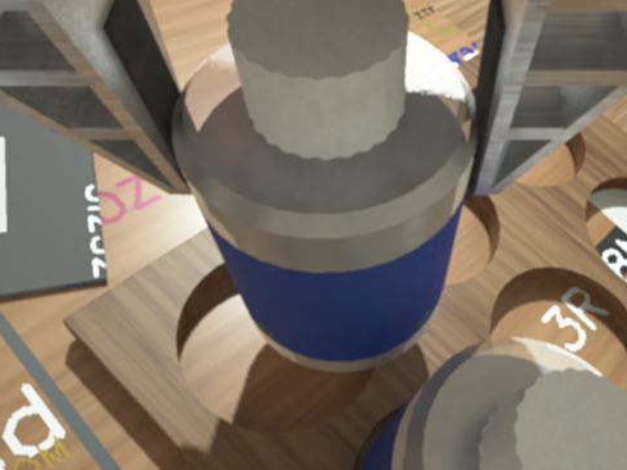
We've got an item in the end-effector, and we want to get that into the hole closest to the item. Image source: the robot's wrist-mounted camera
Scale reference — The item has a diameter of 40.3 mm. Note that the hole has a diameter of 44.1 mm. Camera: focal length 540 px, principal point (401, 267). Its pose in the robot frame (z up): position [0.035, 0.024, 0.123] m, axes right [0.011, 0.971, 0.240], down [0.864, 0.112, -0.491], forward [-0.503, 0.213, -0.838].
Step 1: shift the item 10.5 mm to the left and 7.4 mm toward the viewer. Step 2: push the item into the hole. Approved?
No. Tilt the item's top 11° to the right, pivoting on its lower end. Then make that move, and push it straight in.

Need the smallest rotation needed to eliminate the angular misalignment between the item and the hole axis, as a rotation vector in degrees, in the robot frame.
[-11, 0, 0]

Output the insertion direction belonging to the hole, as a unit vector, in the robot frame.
[0.00, 0.00, -1.00]

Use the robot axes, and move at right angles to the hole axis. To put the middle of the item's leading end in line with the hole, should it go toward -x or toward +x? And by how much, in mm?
5.8 mm +x

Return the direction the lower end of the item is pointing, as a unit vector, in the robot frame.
[0.00, 0.20, -0.98]
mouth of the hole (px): (282, 332)
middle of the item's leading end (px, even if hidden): (345, 282)
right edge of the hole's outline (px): (378, 352)
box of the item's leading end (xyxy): [257, 212, 431, 364]
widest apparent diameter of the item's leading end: 175 px
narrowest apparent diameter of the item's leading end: 152 px
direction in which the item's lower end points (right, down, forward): [-0.04, 0.50, 0.86]
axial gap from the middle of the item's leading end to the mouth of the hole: 15.3 mm
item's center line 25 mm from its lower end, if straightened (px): (367, 213)
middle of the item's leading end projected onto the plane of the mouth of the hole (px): (335, 313)
